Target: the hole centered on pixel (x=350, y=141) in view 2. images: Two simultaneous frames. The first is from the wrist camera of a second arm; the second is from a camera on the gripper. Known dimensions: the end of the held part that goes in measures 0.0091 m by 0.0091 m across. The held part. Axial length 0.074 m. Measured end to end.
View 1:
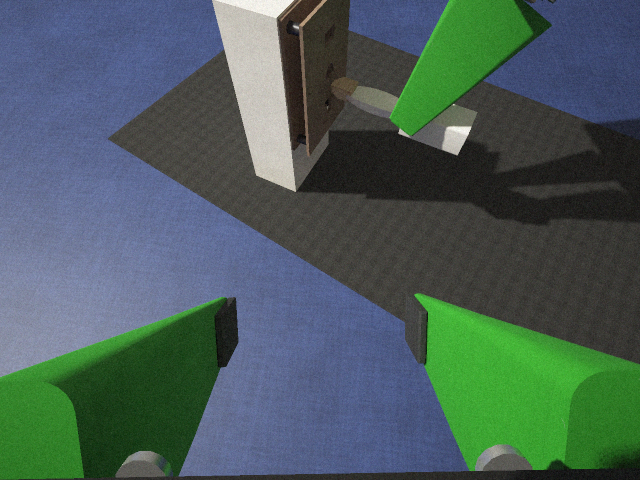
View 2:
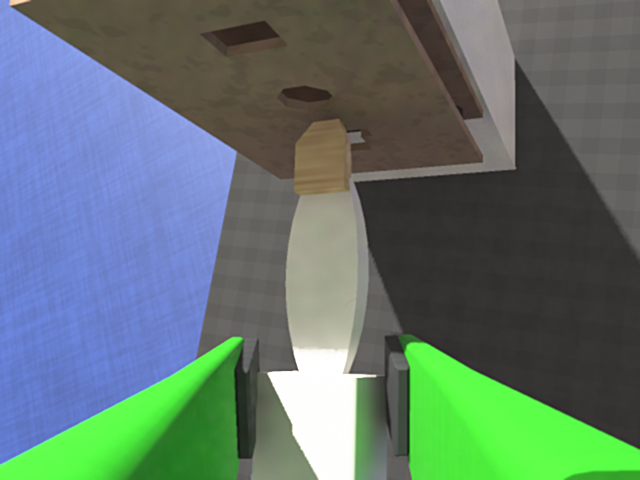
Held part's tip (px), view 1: (332, 86)
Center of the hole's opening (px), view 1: (329, 104)
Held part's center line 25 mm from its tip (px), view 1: (375, 101)
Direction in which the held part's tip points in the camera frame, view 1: [-0.89, -0.40, 0.20]
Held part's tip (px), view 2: (331, 125)
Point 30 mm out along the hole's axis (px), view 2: (342, 296)
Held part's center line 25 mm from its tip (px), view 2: (327, 266)
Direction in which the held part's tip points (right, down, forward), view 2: [0.03, -0.98, 0.18]
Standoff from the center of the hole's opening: 1 mm
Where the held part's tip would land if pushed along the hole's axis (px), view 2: (331, 117)
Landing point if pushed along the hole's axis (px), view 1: (330, 85)

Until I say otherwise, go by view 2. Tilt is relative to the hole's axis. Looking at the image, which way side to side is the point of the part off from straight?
Left

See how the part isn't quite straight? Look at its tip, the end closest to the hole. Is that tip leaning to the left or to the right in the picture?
Left

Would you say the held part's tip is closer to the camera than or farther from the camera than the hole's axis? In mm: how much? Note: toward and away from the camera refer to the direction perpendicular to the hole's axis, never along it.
11 mm closer

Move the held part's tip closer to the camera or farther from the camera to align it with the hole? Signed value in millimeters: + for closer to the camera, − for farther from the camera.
-11

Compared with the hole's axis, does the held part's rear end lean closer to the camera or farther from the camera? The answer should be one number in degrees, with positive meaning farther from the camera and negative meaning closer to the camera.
2

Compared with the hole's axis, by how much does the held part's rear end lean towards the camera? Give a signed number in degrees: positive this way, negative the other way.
-2

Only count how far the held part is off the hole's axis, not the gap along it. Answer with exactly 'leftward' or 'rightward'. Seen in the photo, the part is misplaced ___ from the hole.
leftward

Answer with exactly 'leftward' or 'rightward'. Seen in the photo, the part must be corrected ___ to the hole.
rightward

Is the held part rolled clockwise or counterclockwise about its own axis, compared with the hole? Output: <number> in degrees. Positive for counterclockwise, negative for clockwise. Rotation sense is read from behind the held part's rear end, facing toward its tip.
0
